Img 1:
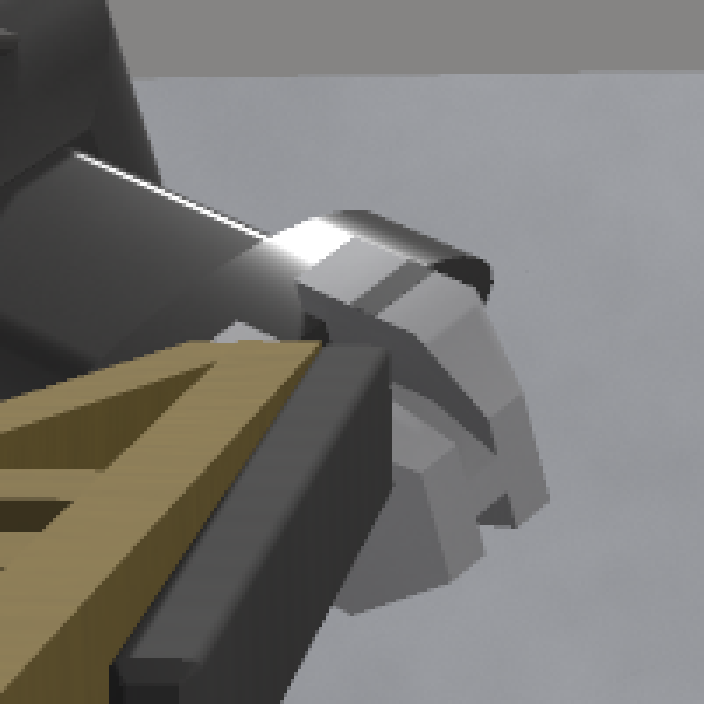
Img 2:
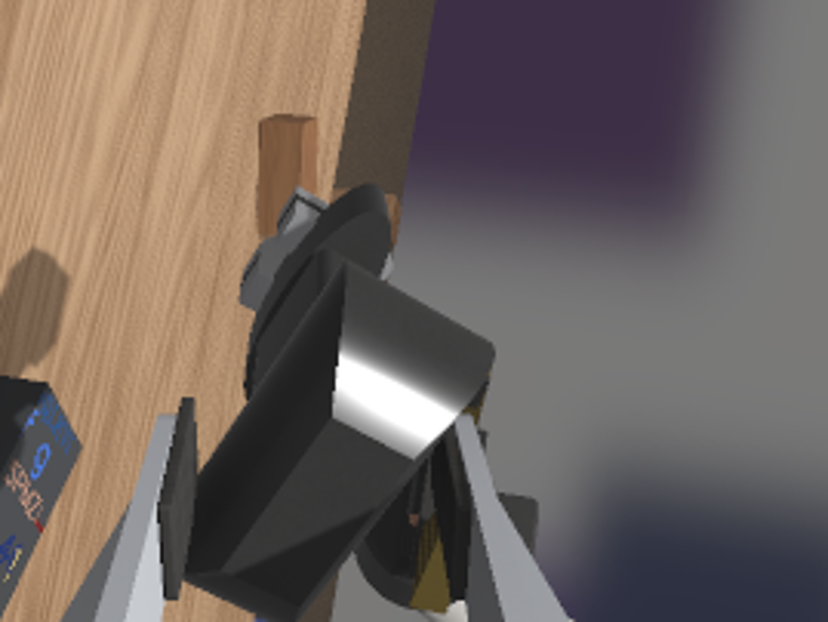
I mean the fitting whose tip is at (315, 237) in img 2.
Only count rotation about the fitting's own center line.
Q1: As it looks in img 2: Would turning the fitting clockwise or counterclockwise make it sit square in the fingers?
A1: Counterclockwise
